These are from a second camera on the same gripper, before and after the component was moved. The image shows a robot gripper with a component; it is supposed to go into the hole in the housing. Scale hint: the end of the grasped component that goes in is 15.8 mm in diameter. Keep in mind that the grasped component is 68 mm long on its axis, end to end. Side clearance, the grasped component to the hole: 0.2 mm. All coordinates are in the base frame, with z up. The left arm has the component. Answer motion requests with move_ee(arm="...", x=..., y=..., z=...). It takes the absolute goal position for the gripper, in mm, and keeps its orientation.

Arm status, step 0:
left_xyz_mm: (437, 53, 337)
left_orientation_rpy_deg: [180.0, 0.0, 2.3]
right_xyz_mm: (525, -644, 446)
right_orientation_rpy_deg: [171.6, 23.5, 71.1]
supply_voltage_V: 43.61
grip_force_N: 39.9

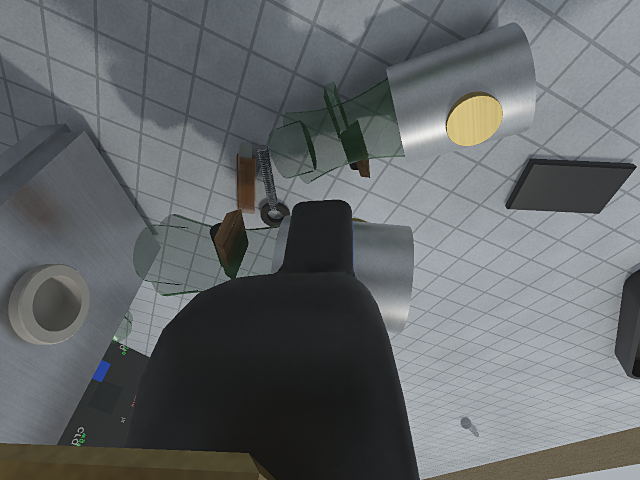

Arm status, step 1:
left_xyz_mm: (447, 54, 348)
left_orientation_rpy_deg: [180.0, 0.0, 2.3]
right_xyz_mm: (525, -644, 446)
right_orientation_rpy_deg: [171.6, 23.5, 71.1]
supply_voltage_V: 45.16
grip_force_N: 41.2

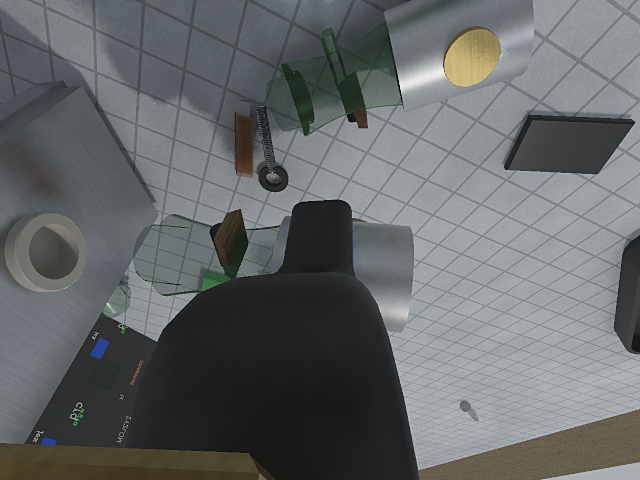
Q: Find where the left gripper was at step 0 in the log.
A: (437, 53, 337)
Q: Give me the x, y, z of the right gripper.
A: (525, -644, 446)
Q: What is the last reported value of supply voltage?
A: 45.16 V
